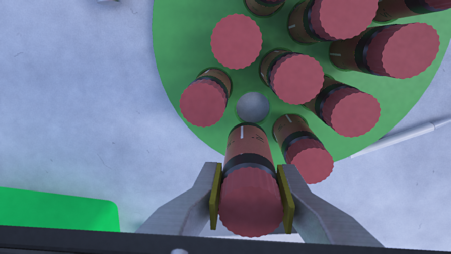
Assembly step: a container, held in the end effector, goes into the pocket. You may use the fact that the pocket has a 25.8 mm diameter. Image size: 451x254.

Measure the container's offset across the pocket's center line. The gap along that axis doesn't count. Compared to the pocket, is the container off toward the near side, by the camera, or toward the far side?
Toward the far side, 9.3 mm.

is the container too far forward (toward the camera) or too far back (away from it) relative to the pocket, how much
too far back, 9.3 mm

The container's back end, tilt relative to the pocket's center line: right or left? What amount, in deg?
Left, 1°

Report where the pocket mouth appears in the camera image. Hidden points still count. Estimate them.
(252, 109)

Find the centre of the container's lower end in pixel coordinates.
(247, 139)

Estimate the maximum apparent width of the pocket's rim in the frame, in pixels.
34 px

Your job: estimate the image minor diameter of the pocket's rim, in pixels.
32 px

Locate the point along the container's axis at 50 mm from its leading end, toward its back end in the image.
(249, 189)

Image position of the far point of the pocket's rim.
(255, 124)

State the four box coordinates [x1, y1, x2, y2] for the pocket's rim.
[236, 92, 270, 124]

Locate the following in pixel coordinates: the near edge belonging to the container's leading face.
(244, 124)

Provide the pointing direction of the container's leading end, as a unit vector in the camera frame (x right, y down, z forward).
[0.08, -0.36, 0.93]

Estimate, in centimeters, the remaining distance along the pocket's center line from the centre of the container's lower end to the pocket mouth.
Hard to tell at this size: about 2.20 to 3.90 cm. A closer look would help.

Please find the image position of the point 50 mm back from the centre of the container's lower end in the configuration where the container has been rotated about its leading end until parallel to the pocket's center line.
(251, 189)

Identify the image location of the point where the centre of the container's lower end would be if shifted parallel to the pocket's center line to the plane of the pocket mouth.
(245, 121)

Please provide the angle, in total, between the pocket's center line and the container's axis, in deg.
1°

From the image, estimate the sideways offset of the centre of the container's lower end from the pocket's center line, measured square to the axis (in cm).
1.15 cm
